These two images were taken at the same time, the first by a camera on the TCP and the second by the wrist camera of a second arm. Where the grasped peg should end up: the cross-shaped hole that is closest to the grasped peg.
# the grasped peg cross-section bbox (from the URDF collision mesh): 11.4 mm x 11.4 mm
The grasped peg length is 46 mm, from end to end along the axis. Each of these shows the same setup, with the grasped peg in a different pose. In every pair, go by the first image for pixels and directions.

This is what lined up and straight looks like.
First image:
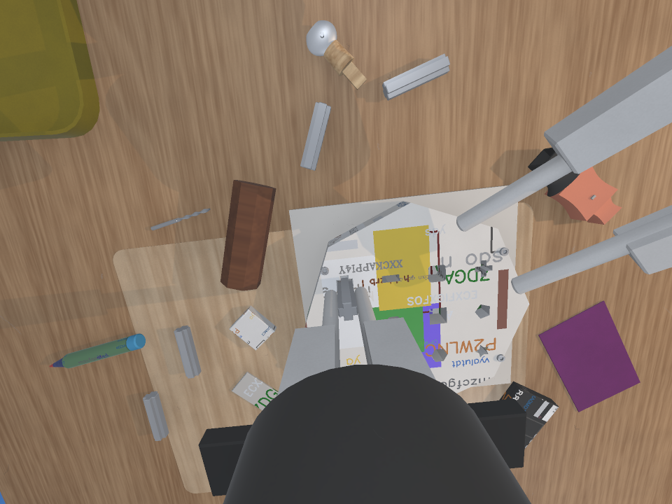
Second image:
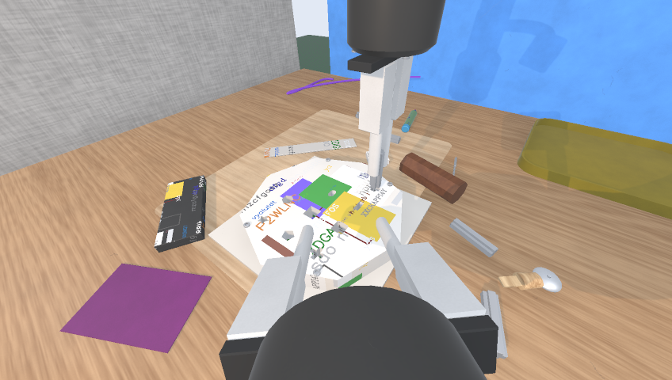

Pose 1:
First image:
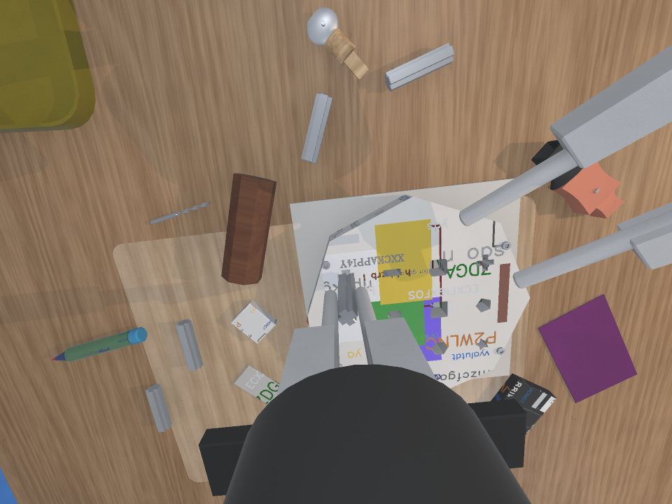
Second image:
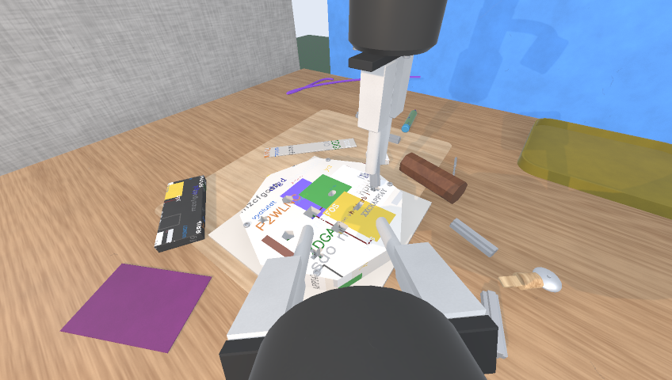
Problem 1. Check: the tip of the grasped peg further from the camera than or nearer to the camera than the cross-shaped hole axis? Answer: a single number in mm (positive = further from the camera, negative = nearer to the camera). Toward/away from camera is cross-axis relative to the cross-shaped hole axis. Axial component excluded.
0
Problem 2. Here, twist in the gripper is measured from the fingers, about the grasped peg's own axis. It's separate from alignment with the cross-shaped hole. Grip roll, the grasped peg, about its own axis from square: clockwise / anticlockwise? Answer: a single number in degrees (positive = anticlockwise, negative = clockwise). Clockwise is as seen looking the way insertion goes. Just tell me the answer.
31
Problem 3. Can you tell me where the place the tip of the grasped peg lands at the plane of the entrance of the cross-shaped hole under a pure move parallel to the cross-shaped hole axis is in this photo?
[346, 277]
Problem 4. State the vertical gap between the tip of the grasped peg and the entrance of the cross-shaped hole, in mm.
4 mm

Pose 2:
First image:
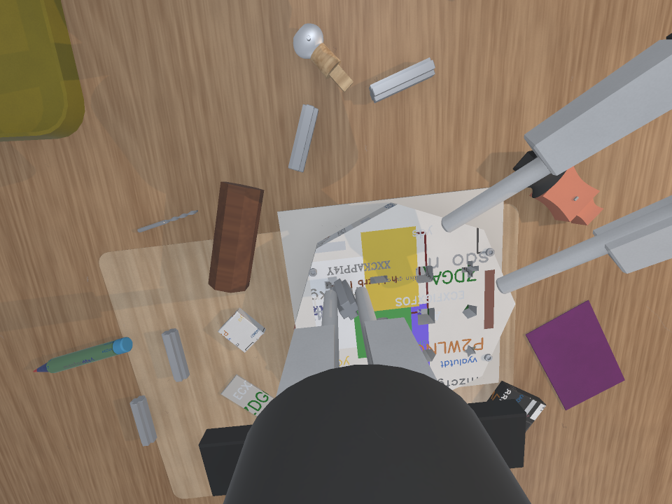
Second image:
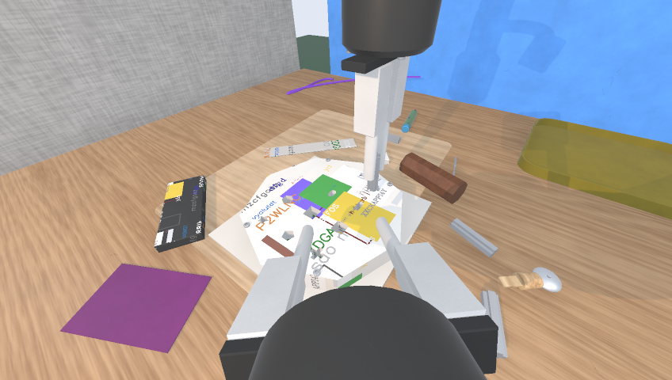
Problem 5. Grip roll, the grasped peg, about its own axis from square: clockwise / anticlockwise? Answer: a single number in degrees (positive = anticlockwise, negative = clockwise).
27
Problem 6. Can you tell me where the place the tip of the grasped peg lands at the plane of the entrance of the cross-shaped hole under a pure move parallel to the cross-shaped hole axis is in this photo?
[340, 284]
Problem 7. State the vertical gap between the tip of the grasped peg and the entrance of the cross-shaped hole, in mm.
3 mm

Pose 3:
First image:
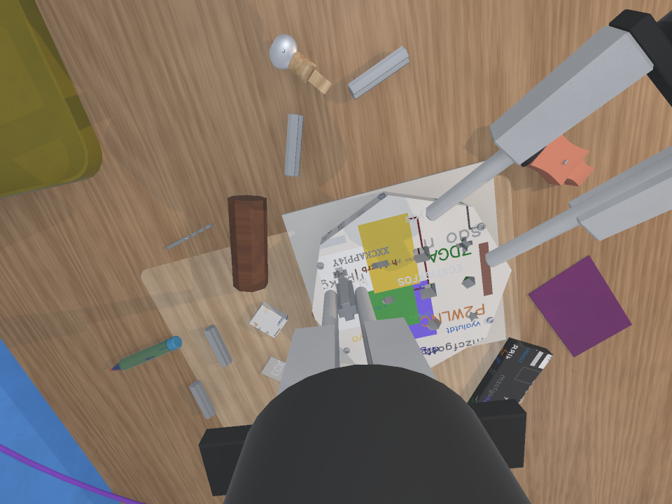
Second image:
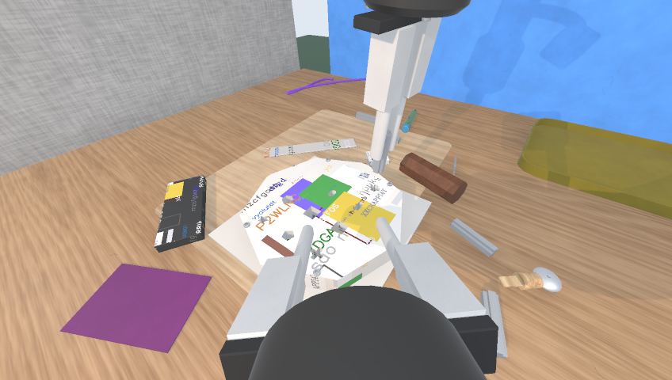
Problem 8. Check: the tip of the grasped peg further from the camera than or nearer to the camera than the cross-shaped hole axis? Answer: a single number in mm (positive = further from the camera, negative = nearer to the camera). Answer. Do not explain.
-4
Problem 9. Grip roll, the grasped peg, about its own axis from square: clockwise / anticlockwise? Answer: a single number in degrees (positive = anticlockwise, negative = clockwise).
9
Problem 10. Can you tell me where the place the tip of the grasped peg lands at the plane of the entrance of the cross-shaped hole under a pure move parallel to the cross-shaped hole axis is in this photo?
[344, 269]
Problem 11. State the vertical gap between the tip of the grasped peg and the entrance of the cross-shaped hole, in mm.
29 mm

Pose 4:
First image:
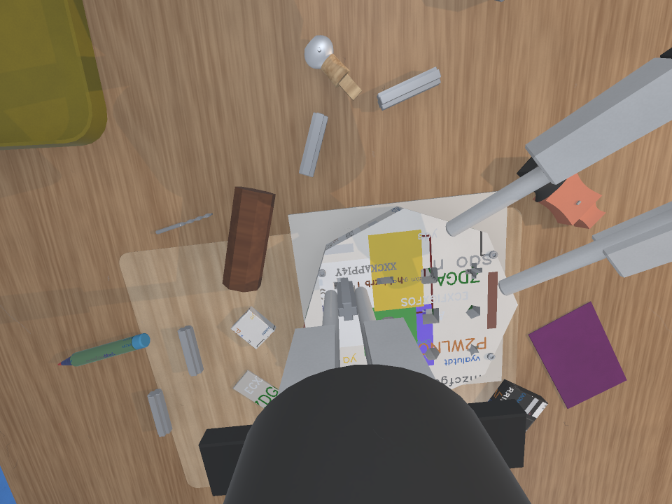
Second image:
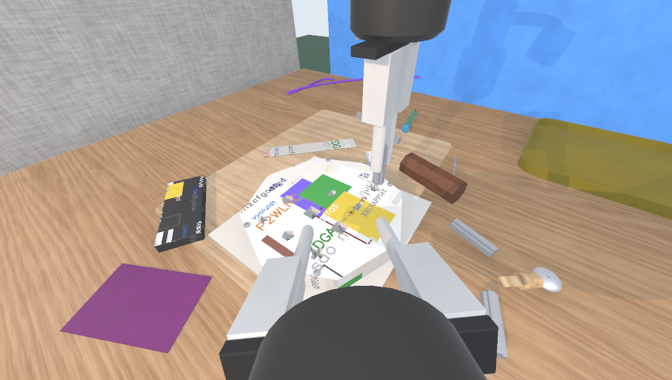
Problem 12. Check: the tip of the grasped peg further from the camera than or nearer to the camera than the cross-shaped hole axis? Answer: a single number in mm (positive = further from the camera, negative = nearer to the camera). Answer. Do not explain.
-4
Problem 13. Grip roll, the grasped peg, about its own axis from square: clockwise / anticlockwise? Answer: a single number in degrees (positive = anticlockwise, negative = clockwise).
0
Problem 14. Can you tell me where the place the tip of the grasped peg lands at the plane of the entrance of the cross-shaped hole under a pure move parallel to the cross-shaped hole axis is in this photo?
[344, 279]
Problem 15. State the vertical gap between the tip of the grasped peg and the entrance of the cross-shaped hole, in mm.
12 mm

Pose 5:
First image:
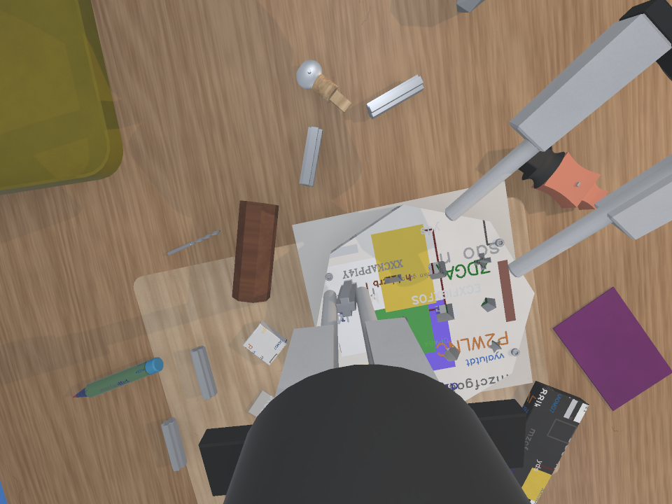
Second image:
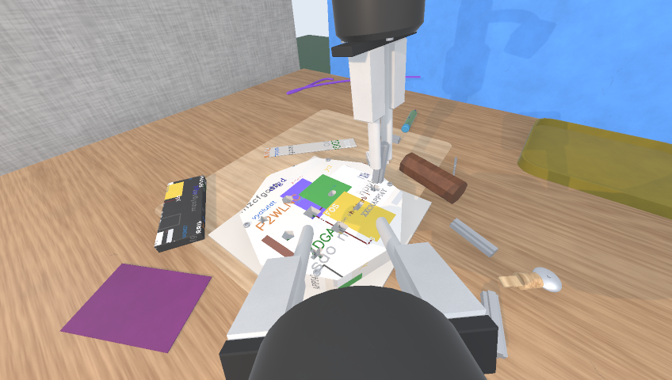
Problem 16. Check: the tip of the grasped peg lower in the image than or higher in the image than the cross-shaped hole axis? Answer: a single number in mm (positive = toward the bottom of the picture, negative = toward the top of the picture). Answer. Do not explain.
-2
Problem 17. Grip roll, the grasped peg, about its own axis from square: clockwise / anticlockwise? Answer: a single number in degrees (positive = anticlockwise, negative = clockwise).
4
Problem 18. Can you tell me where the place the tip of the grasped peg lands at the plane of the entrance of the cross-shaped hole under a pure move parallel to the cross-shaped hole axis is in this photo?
[348, 284]
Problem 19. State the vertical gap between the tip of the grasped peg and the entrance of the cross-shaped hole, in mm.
11 mm
